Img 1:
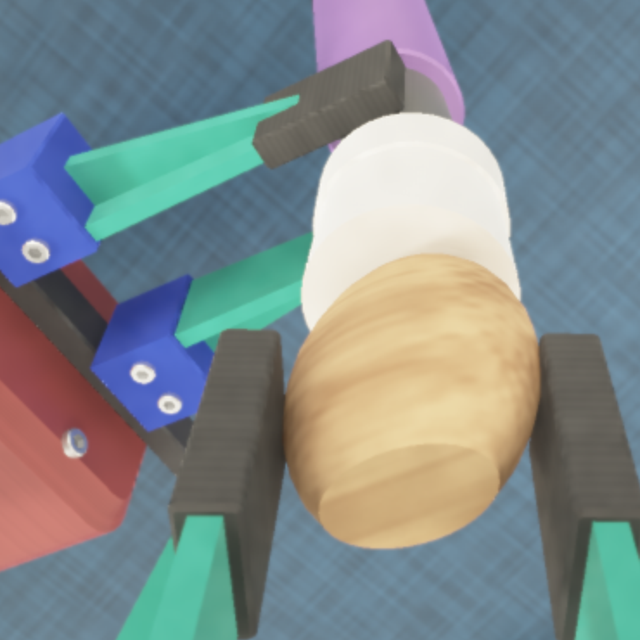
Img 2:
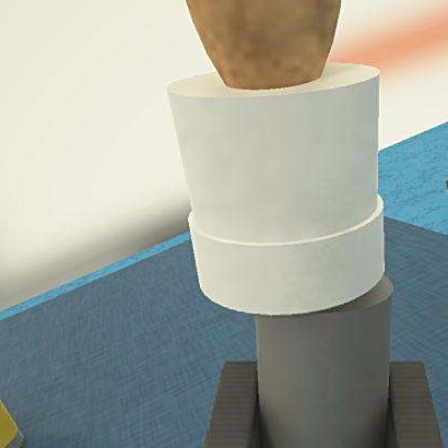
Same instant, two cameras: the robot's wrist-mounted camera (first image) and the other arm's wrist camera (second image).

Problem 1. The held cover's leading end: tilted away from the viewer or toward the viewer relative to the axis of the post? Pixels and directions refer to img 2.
away
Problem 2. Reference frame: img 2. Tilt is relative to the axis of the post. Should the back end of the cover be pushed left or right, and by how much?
Right, 4°
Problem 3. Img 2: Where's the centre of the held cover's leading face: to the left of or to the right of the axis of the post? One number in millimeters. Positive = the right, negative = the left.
-4
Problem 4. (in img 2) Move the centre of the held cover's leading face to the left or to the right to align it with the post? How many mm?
right, 4 mm
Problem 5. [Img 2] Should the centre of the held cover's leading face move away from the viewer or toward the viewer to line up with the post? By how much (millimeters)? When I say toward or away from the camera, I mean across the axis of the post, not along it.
toward, 1 mm
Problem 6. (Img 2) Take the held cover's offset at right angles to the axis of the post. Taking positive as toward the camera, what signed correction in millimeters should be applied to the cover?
+1 mm
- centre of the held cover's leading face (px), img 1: (411, 197)
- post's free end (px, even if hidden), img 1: (416, 219)
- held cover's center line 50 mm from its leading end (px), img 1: (408, 460)
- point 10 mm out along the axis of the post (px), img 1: (425, 258)
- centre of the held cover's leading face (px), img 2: (292, 271)
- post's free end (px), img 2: (323, 285)
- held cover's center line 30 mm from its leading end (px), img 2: (268, 25)
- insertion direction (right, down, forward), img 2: [0.00, 0.93, 0.38]
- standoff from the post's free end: 2 mm
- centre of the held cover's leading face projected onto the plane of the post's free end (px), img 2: (292, 281)
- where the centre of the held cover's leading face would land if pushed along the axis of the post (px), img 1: (410, 192)
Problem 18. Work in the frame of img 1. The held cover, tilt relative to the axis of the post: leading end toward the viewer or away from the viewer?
away
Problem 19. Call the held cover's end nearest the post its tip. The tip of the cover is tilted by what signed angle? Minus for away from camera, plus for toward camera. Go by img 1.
-2°
